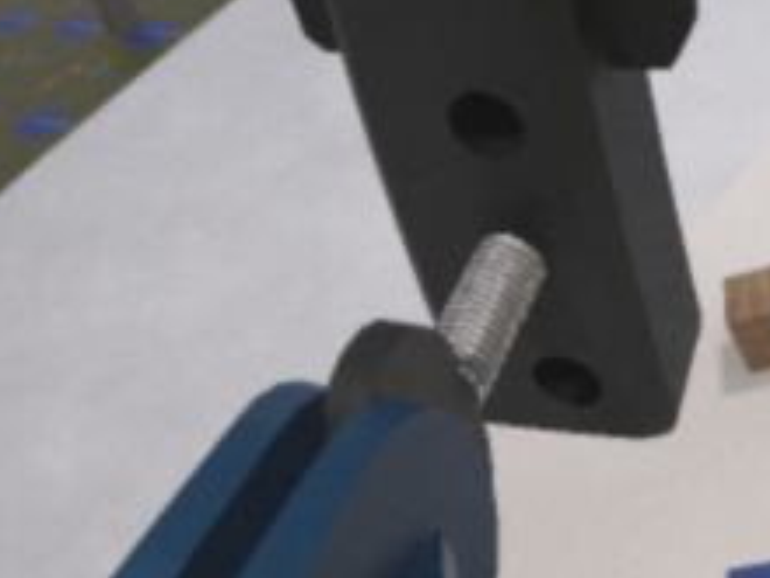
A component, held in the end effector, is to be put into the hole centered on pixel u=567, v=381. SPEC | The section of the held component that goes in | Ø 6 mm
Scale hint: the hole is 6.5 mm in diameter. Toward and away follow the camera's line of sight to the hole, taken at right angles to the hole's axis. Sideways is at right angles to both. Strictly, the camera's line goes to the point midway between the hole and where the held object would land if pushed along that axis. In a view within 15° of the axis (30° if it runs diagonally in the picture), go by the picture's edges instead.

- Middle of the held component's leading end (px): x=512, y=259
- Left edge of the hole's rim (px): x=533, y=366
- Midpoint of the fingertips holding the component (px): x=416, y=445
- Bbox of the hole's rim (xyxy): [532, 356, 602, 406]
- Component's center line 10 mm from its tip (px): x=469, y=343
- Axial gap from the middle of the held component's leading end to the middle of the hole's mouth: 0.3 mm
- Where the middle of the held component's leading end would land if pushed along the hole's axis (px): x=513, y=257
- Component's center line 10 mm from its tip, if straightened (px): x=475, y=344
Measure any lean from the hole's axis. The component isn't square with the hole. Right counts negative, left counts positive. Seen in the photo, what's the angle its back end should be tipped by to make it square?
-2°
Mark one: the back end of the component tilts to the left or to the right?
left
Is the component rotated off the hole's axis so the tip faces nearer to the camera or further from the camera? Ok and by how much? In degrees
2° nearer
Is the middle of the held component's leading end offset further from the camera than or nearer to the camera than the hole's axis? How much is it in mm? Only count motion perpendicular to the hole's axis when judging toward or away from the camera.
12.4 mm nearer
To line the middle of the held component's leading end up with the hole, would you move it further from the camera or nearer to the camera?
Further
